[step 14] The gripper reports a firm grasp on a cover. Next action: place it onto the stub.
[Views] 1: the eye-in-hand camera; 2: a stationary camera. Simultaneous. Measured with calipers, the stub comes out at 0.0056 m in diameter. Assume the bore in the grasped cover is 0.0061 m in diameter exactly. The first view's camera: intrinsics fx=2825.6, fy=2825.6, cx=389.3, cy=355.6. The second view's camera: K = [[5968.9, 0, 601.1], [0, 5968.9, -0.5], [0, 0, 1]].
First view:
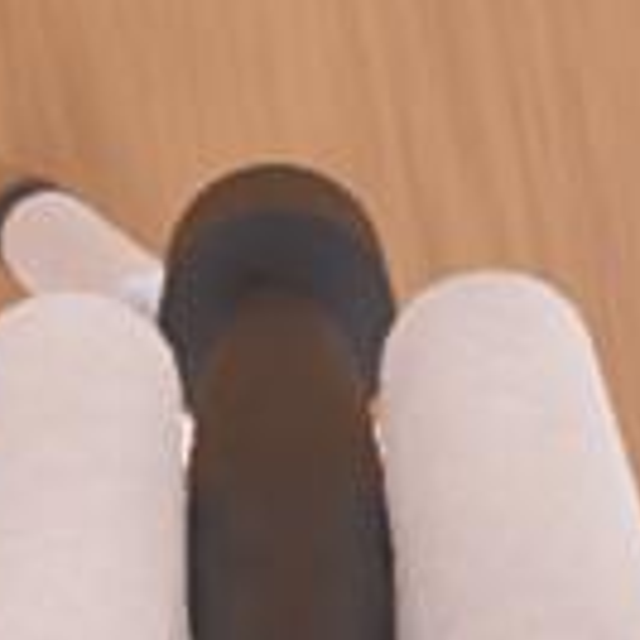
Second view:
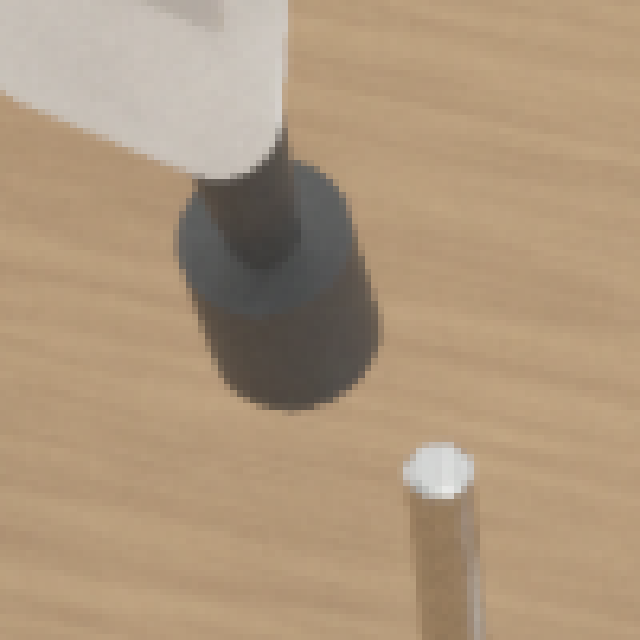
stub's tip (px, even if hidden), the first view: [245, 418]
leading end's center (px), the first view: [274, 271]
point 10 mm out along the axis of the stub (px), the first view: [279, 448]
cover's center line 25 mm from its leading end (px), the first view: [279, 356]
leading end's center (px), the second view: [296, 334]
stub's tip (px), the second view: [438, 465]
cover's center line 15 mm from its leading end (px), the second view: [268, 250]
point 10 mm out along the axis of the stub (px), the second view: [431, 389]
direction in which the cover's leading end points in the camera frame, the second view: [0.10, 0.49, 0.87]
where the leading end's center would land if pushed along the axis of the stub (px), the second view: [306, 422]
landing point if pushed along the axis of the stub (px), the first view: [236, 246]

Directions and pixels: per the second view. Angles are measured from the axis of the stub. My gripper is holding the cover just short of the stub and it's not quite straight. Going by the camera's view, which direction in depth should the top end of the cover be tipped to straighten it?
Away from the camera

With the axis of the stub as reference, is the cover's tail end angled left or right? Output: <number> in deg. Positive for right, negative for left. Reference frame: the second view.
-5

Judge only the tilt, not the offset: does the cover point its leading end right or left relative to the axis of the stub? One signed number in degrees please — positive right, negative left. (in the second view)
5

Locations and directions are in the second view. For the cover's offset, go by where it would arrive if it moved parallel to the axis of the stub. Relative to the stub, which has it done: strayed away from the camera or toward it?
away

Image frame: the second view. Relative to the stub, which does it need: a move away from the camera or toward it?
toward

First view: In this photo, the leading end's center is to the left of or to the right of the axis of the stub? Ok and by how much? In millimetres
1 mm left
